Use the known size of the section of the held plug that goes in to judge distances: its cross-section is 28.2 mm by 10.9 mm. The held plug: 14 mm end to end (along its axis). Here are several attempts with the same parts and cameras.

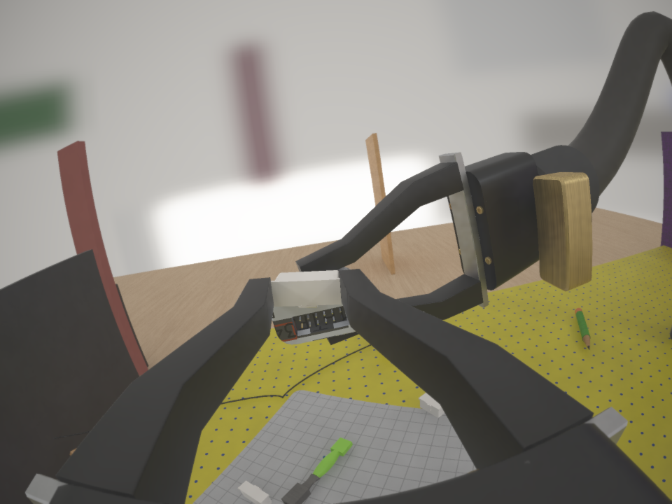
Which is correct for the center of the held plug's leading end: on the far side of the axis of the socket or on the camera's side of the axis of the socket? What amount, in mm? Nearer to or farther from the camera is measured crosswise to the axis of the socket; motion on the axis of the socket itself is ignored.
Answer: Camera's side, 22.6 mm

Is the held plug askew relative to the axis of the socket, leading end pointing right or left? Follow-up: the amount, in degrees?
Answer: Right, 7°

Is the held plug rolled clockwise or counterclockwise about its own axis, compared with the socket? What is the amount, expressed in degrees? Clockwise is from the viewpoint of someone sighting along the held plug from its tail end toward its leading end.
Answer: Clockwise, 8°
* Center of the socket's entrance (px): [321, 321]

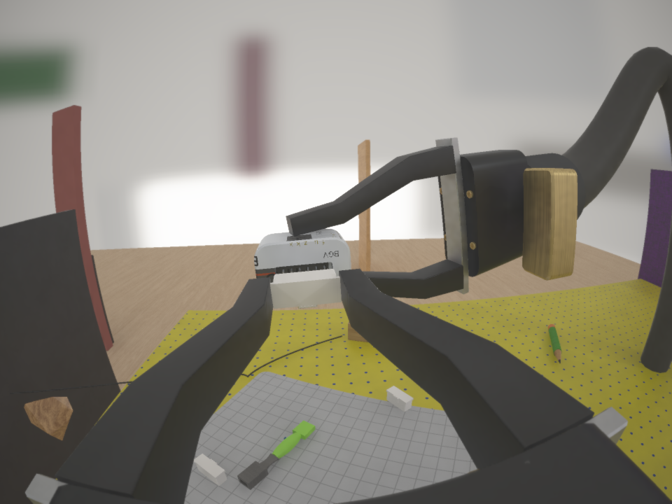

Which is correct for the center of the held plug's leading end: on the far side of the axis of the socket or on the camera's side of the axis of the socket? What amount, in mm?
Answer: 0.0 mm

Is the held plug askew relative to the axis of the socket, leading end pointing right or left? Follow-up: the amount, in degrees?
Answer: 0°

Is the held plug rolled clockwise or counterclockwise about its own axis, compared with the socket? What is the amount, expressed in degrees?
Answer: 0°
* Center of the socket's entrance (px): [304, 275]
